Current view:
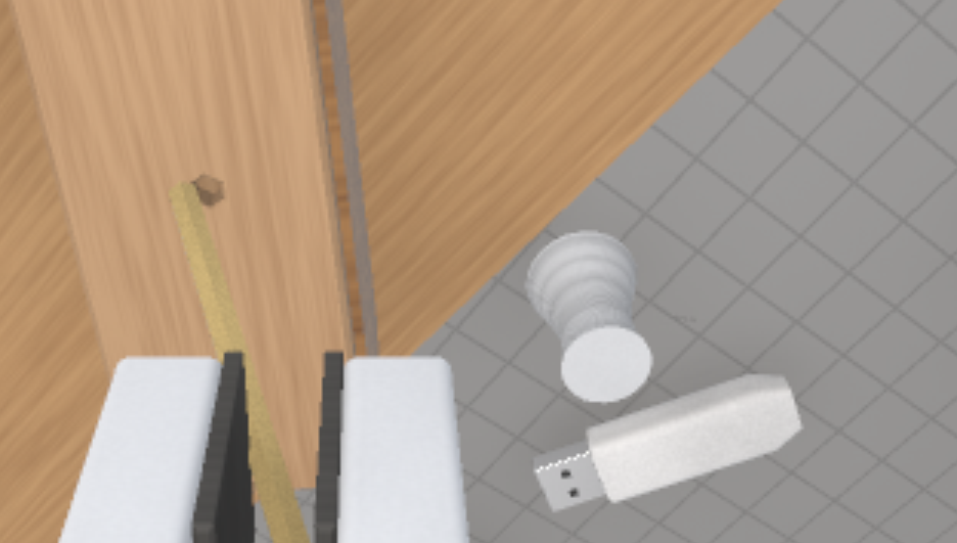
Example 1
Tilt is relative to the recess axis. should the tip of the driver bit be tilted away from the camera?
yes

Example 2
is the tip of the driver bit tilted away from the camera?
no

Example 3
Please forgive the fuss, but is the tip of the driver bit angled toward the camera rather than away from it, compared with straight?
Yes

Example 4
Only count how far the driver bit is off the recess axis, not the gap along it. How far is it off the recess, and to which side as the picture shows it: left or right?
3 mm to the left

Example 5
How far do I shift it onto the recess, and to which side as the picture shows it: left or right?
3 mm to the right

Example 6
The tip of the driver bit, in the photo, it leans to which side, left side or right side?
left

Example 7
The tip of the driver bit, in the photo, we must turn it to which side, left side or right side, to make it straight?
right

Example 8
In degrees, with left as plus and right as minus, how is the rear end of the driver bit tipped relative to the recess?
-20°

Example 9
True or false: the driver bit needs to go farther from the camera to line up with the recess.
True
